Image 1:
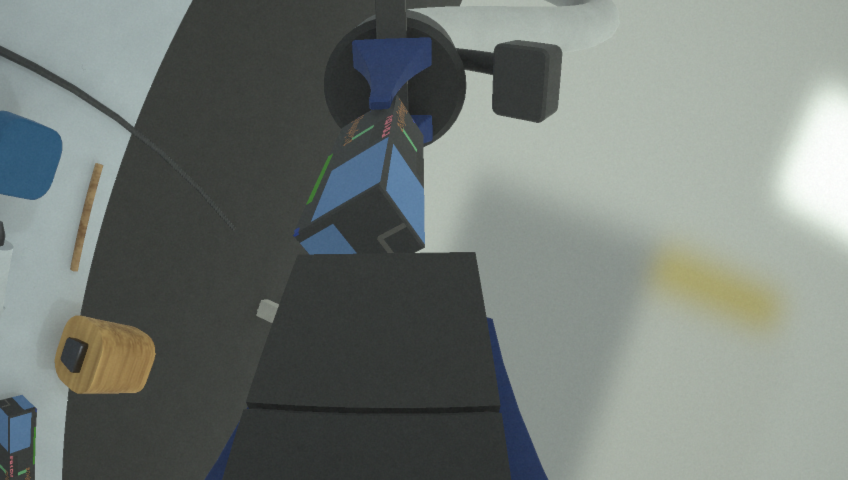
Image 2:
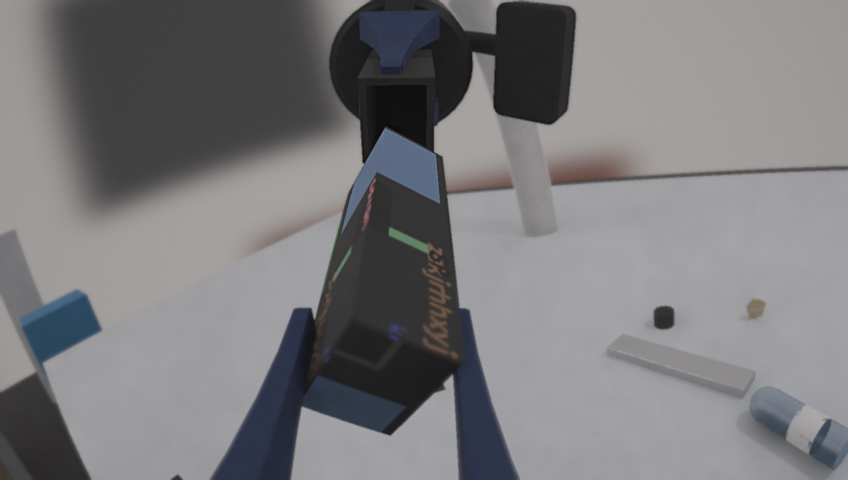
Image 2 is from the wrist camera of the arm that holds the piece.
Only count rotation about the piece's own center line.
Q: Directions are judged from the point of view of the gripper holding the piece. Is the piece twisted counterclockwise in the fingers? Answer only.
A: No
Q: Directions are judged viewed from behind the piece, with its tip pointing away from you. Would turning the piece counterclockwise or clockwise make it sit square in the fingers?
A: Counterclockwise
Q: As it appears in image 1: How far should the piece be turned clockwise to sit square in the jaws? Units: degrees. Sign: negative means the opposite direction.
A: 30
